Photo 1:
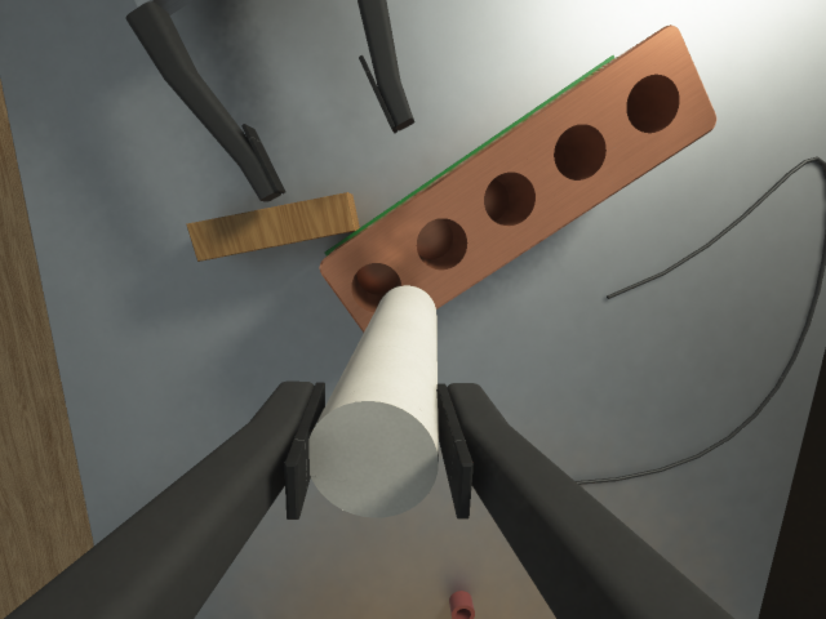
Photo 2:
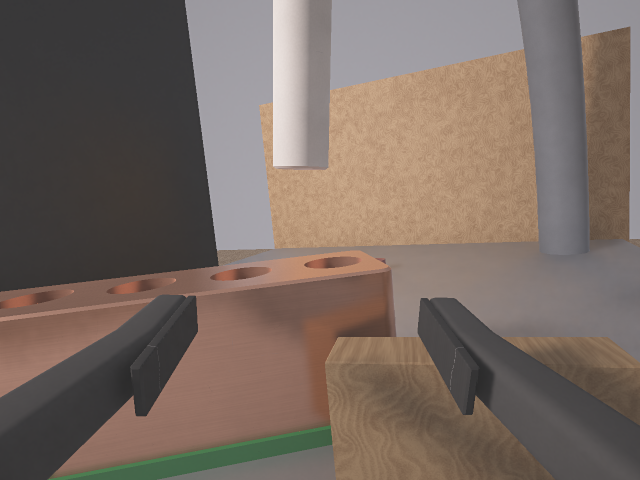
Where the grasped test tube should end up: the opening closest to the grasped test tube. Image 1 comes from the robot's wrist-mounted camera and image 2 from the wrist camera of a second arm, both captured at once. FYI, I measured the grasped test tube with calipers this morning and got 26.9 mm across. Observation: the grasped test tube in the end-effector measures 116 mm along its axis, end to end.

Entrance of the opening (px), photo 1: (376, 288)
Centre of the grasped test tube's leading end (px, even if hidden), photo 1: (407, 314)
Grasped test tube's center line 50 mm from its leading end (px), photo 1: (398, 351)
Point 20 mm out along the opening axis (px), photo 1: (376, 295)
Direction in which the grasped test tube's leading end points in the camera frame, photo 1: [0.07, -0.26, 0.96]
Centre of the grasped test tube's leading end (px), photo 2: (300, 169)
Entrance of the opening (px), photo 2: (333, 262)
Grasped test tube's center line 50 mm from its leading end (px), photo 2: (302, 60)
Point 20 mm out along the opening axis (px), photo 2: (329, 220)
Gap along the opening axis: 45.6 mm
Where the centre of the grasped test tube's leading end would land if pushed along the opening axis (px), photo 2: (309, 260)
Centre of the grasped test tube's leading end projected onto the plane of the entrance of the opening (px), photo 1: (402, 294)

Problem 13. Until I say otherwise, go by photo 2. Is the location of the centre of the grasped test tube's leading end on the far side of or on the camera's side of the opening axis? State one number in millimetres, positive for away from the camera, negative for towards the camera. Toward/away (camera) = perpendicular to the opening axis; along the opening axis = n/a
9.8

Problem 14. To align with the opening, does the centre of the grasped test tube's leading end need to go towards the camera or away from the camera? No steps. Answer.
Towards

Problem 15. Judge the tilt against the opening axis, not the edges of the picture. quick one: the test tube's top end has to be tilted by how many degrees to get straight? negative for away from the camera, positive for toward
-2°

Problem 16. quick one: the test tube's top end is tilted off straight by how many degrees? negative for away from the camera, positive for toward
+2°

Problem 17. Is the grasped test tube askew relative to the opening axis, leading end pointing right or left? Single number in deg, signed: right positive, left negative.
-6

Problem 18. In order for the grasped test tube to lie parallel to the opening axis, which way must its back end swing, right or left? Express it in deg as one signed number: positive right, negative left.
-6
